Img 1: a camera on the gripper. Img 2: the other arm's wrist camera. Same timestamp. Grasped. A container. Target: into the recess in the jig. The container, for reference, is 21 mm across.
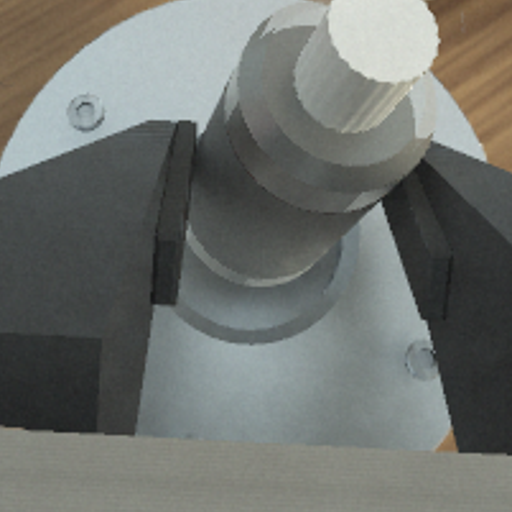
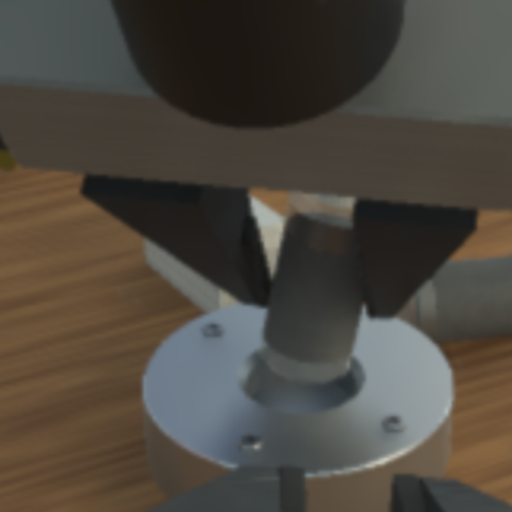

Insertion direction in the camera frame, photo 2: [-0.02, 0.87, 0.49]
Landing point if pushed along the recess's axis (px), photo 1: (253, 212)
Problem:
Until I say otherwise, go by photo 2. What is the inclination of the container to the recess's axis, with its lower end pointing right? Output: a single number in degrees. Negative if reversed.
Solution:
-10.0
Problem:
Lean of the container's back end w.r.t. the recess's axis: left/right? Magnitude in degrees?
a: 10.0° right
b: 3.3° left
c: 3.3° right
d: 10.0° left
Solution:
a
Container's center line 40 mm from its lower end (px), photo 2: (336, 206)
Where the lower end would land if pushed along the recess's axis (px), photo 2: (302, 370)
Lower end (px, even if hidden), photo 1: (253, 209)
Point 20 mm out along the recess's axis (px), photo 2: (302, 300)
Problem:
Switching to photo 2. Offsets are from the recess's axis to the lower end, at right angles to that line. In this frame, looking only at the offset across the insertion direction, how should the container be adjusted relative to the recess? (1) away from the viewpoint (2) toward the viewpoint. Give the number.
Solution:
2
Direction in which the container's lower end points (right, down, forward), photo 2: [-0.20, 0.89, 0.41]
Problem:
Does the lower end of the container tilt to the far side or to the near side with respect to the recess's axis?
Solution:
Near side
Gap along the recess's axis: 1.8 mm
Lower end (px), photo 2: (302, 364)
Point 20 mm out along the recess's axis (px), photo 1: (260, 195)
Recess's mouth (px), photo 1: (252, 228)
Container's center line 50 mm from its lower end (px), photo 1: (370, 48)
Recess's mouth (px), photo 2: (301, 375)
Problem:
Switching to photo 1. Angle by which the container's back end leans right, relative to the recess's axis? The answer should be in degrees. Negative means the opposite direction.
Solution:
+9.4
